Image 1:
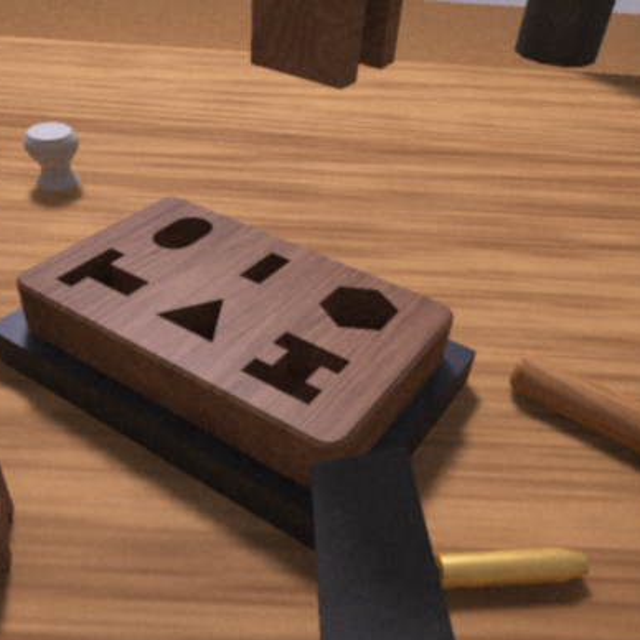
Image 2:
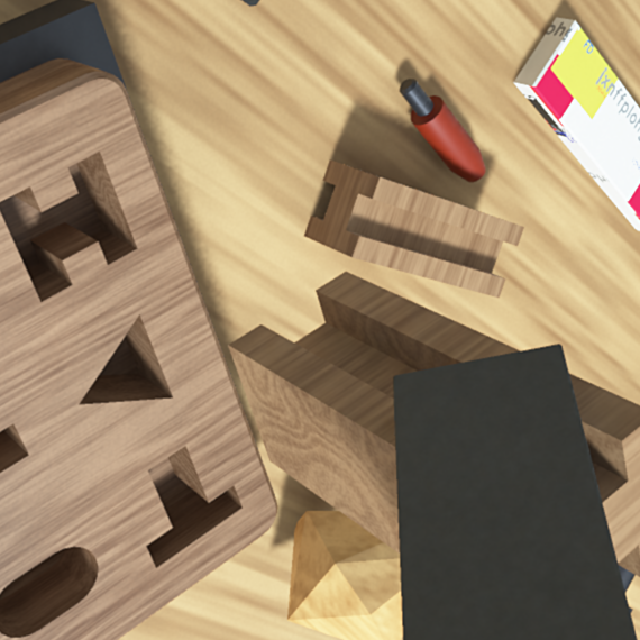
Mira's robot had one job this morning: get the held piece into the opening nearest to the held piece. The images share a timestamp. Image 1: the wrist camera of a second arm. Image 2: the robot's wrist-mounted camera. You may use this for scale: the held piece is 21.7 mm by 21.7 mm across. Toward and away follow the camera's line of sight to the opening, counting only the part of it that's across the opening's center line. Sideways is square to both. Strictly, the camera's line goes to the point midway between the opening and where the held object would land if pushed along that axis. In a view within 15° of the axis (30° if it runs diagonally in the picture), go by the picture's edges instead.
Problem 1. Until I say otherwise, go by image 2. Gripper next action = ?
It's lined up and straight, so guide it straight in.
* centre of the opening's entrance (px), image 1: [296, 365]
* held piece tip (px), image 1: [323, 63]
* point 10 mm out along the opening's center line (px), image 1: [298, 339]
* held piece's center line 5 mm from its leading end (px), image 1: [325, 37]
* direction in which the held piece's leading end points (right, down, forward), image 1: [-0.05, 0.74, 0.67]
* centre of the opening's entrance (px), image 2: [70, 227]
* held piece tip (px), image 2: [307, 366]
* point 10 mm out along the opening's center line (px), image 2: [91, 239]
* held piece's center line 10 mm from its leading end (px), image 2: [348, 389]
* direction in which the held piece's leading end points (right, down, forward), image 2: [-0.61, -0.28, 0.74]
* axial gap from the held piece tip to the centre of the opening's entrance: 84 mm
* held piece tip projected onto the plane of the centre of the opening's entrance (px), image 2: [69, 226]
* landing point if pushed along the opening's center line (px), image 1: [296, 366]
